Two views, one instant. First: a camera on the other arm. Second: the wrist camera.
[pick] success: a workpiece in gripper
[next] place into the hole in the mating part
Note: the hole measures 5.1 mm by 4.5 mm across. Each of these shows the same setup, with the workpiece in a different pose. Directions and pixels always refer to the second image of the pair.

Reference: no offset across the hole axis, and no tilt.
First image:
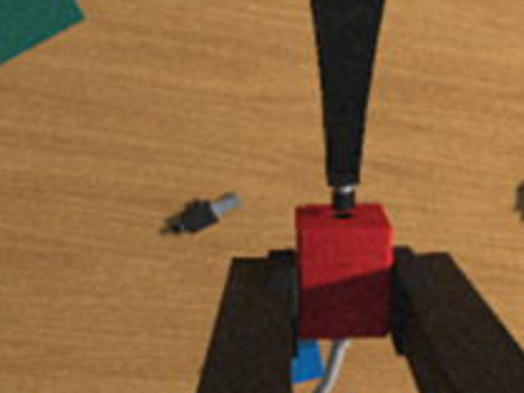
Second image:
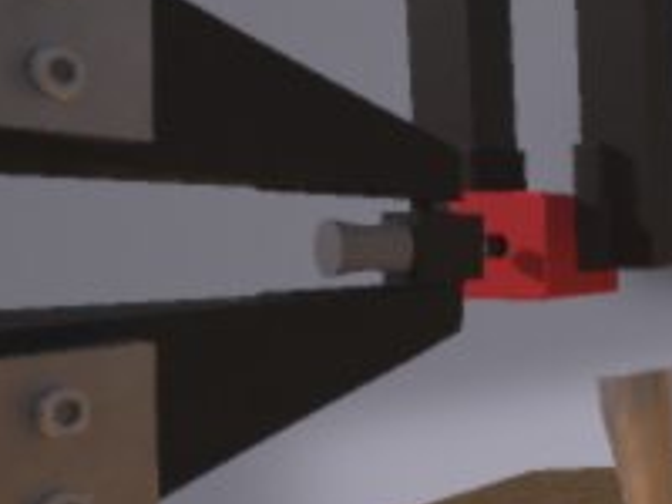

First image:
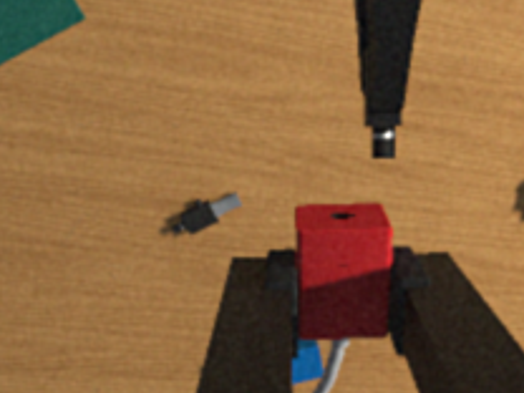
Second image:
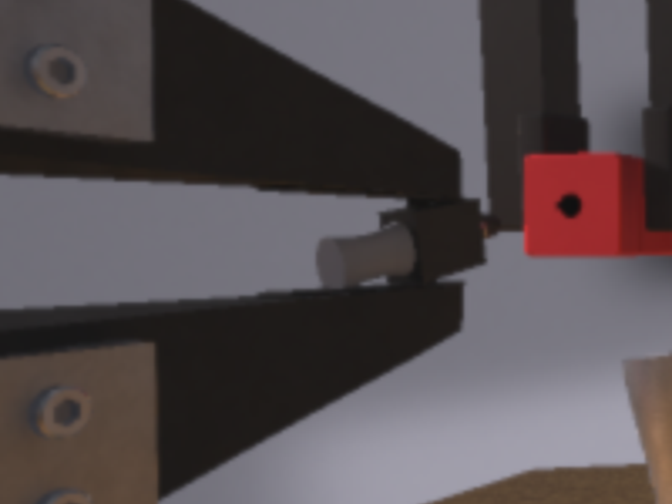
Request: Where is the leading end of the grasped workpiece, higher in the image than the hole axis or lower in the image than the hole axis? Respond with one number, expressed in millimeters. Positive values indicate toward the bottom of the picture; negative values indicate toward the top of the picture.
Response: 3.8

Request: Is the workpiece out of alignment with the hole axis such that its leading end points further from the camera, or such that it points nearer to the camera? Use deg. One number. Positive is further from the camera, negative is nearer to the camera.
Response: 1

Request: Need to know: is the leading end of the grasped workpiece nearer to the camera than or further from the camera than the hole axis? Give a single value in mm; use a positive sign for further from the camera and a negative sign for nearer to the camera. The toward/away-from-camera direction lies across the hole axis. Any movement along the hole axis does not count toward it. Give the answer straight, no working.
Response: 8.2
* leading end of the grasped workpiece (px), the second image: [490, 224]
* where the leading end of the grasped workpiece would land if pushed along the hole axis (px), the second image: [528, 225]

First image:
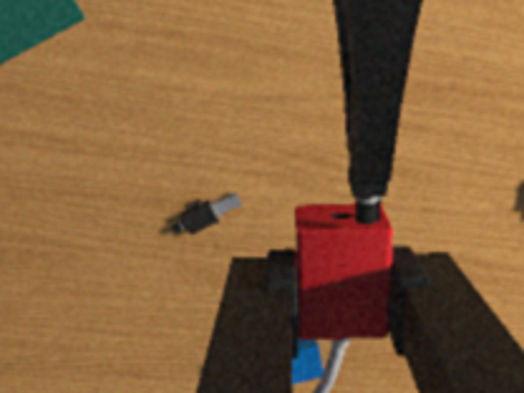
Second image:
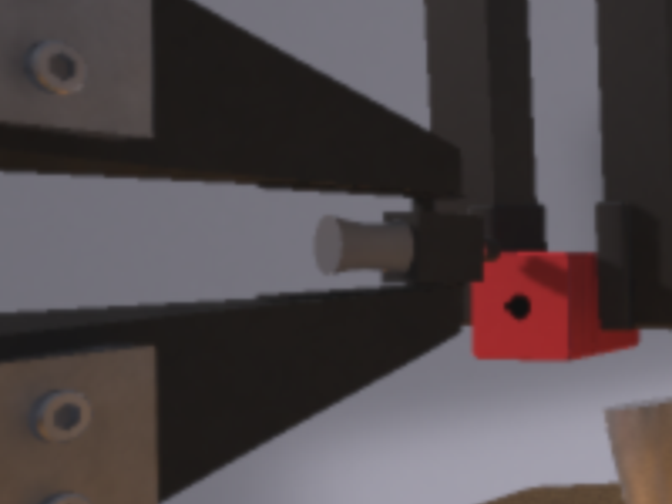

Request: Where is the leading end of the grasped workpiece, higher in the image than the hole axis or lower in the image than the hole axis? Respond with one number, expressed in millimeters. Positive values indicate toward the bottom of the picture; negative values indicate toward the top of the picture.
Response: -9.5

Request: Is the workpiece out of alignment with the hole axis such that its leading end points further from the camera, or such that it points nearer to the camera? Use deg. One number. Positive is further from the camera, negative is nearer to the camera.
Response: 0

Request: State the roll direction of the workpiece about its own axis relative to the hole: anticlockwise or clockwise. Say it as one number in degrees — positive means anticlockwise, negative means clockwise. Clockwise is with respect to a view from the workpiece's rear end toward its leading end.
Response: 0

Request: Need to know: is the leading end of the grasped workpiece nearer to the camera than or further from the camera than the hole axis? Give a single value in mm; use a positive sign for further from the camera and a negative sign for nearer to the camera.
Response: 3.6
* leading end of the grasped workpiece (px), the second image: [491, 250]
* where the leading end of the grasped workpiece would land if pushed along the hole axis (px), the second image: [498, 250]

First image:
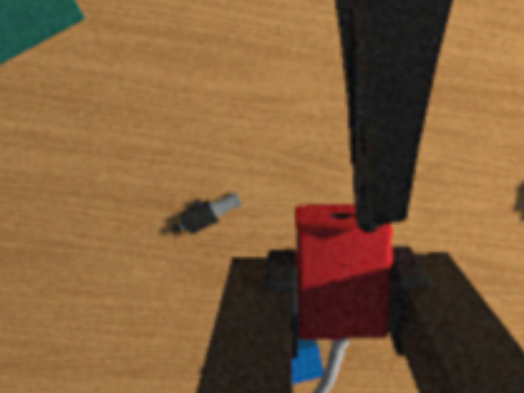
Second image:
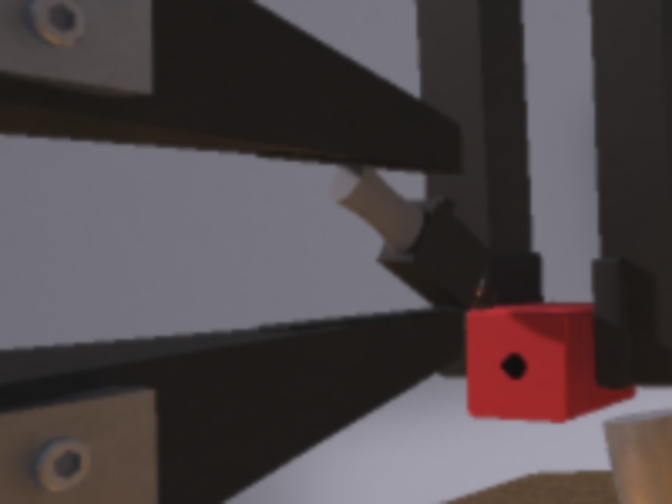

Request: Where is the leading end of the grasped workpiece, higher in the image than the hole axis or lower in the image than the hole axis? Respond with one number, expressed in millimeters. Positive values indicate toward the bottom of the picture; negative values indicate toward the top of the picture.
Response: -11.4

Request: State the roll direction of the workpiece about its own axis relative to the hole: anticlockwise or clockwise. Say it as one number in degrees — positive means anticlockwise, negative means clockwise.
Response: 0

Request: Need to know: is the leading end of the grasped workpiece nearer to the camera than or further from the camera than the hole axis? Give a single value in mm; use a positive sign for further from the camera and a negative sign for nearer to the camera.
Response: 2.5
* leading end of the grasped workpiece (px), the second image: [486, 299]
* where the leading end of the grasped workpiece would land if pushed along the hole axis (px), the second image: [491, 299]
